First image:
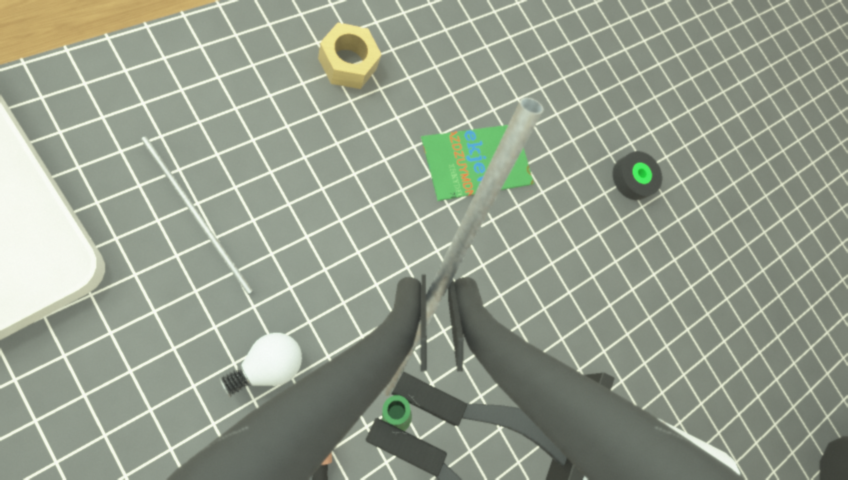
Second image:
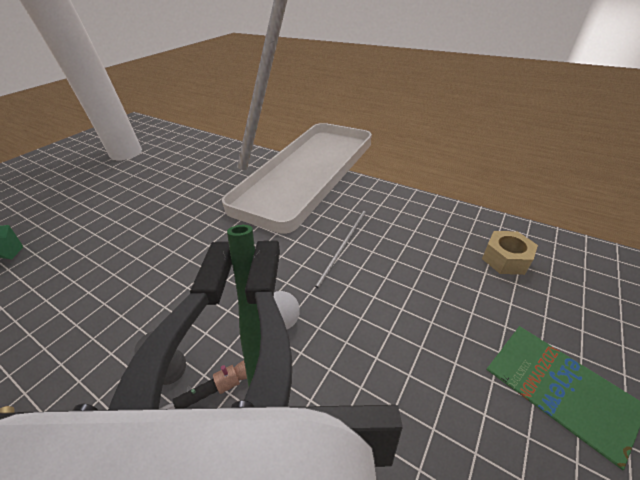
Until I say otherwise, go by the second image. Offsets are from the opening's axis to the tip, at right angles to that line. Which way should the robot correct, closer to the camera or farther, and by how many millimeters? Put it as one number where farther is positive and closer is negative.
-4.3 mm

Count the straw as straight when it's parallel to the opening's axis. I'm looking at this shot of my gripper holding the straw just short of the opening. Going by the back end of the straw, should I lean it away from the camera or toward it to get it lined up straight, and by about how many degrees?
Away from the camera, 9.2°

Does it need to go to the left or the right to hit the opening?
left

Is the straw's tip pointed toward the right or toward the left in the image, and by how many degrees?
Toward the left, 18.5°

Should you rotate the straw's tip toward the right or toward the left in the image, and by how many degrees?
Toward the right, 18.5°
